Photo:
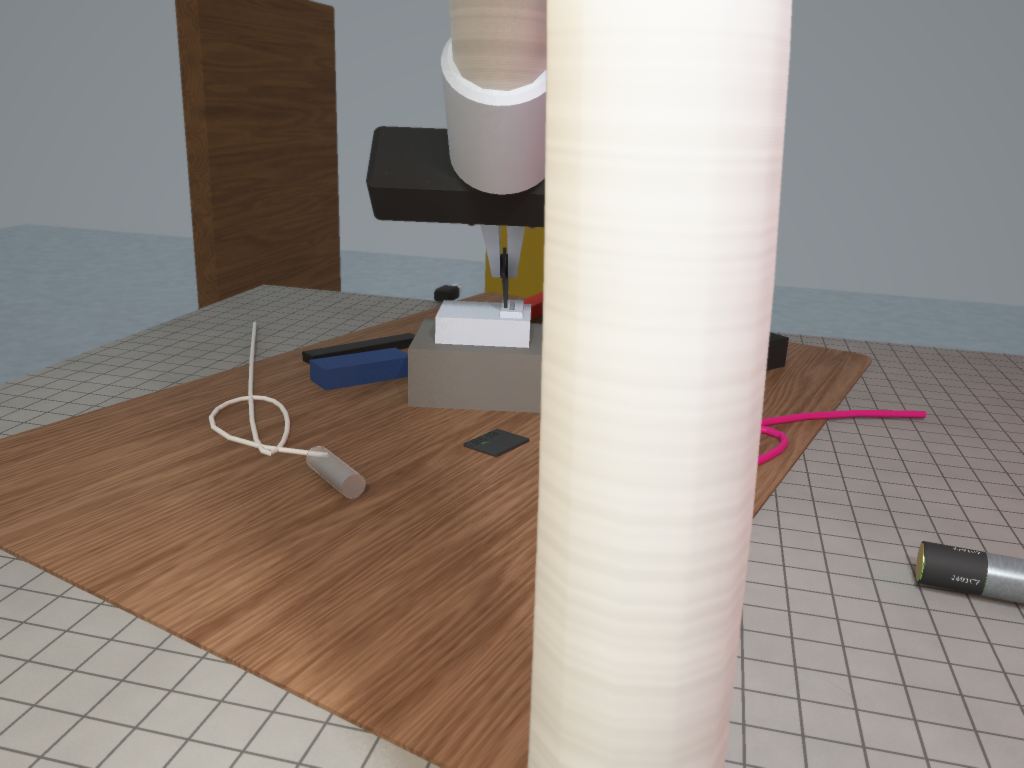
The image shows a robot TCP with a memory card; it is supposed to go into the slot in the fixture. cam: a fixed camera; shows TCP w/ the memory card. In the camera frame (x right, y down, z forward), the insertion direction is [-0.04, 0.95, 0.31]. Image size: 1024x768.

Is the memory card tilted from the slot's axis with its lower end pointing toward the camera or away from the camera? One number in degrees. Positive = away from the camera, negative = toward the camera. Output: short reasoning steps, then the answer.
If it were straight, the memory card would be seen about 78° from end-on
It's seen about 44° from end-on
Its top leans 78 - 44 = 34° toward the camera, so its lower end points away from the camera
Answer: 34

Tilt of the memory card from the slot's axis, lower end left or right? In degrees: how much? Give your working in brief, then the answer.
Lower end at [506, 295]
30 mm back along its center line: [504, 262]
If it were straight, that would be at [508, 250]
The difference has a component of 3.4 px left
At about 1.54 px/mm, that's 3.4 / 1.54 = 2.2 mm
Its top leans asin(2.2 / 30) = 4° that way, so its lower end points right
Answer: right, 4 degrees

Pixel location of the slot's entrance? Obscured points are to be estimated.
[512, 305]

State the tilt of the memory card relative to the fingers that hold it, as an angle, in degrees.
12 degrees

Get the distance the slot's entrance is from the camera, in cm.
58.0 cm

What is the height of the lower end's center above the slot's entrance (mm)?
6.8 mm

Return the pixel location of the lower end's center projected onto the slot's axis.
[512, 295]

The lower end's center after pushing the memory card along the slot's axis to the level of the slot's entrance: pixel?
[506, 305]
